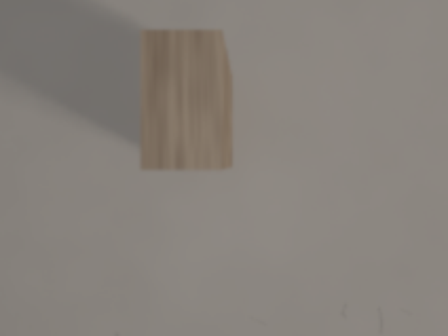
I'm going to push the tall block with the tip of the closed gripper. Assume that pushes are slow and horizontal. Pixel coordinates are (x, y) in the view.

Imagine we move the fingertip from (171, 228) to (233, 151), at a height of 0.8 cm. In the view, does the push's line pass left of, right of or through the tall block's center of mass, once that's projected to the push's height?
Right of it

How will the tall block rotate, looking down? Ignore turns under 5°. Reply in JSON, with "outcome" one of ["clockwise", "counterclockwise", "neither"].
{"outcome": "counterclockwise"}
